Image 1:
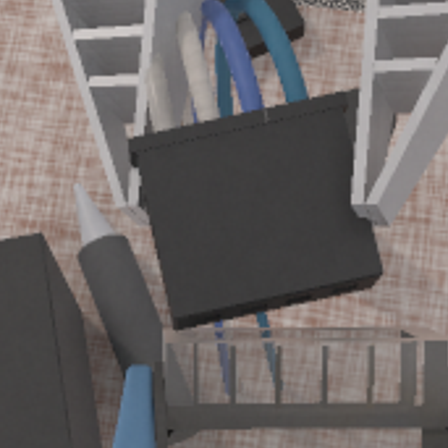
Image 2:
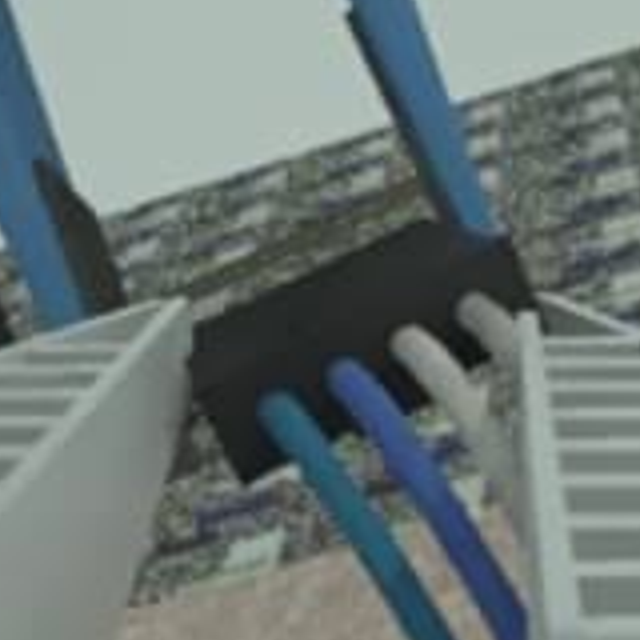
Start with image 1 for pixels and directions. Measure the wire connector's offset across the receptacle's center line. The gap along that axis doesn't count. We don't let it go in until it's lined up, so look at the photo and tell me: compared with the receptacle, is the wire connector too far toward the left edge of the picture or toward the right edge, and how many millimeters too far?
Toward the left edge, 3 mm
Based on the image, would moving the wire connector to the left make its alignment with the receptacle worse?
Yes
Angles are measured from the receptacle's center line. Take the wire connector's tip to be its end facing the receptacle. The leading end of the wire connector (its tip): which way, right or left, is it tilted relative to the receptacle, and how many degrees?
Right, 13.8°
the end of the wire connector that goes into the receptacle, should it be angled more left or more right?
left
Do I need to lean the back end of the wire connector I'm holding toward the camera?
Yes.
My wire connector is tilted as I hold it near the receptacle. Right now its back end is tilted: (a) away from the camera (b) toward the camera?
a
